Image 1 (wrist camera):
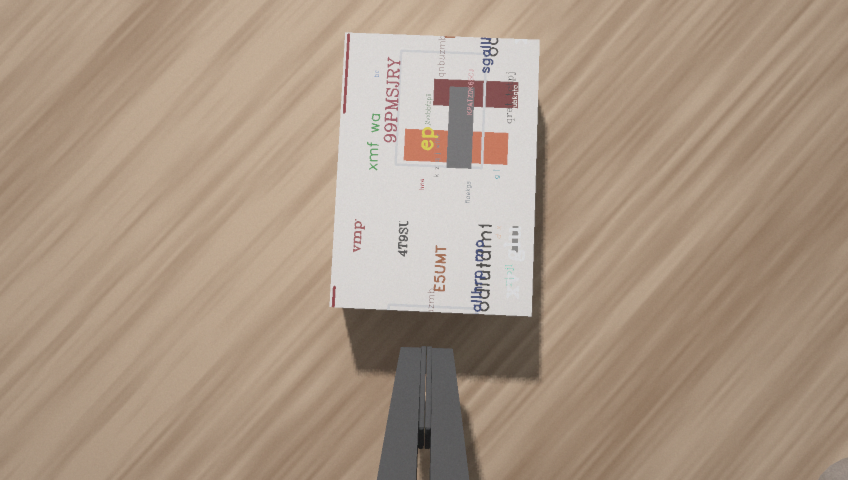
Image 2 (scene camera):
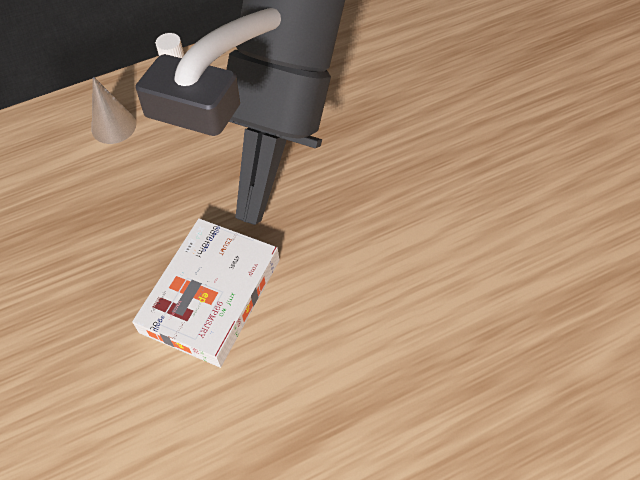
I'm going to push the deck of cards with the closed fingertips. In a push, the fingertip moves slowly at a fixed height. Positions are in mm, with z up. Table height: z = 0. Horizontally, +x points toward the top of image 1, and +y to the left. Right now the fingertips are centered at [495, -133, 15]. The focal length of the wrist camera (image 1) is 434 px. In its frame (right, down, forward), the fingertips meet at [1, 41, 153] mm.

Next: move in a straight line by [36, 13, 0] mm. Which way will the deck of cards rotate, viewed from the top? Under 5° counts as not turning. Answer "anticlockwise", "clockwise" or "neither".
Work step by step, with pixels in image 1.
The push goes from [426, 356] to [390, 255].
In image 1, it goes mostly up.
The center of mass is at [435, 176].
The push's line passes left of the center of mass.
Pushing up, left of the center of mass, turns it clockwise.
Answer: clockwise

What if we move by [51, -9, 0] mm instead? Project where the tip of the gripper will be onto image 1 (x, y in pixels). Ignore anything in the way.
[452, 213]

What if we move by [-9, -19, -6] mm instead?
[478, 377]

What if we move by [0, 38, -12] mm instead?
[327, 349]
